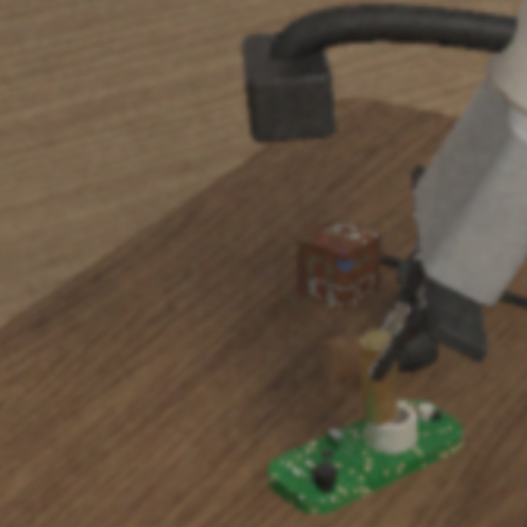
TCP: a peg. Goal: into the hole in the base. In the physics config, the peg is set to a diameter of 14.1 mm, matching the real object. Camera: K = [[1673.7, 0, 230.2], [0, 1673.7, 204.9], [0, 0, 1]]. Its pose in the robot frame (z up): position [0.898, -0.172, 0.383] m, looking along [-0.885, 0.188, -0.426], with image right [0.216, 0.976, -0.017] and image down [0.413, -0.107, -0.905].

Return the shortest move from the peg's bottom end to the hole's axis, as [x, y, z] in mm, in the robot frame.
[-1.9, 4.9, 0.0]
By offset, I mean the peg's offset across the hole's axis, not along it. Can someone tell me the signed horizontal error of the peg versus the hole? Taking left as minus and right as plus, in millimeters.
-4.1 mm
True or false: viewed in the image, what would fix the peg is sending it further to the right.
True
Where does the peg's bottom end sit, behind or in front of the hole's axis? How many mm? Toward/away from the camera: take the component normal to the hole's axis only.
Unclear from this view: probably between 9.0 mm in front and 2.0 mm behind. A closer look or another angle would help.
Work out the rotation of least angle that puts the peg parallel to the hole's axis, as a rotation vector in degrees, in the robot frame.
[-3, 0, 0]
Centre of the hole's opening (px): (391, 414)
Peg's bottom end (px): (380, 418)
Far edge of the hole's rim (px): (391, 404)
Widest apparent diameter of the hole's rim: 37 px
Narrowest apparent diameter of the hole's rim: 20 px
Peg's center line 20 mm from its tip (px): (379, 374)
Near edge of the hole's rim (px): (391, 424)
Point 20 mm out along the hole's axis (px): (392, 370)
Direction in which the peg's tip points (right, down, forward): [0.06, 0.90, 0.44]
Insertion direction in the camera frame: [0.02, 0.90, 0.43]
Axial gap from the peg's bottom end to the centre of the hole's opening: 0.4 mm
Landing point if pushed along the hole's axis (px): (380, 418)
